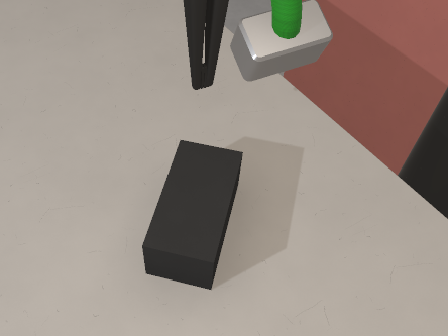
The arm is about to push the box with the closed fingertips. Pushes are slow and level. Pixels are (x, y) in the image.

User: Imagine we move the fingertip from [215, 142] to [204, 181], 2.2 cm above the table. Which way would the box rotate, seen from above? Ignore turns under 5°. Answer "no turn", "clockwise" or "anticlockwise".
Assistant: no turn
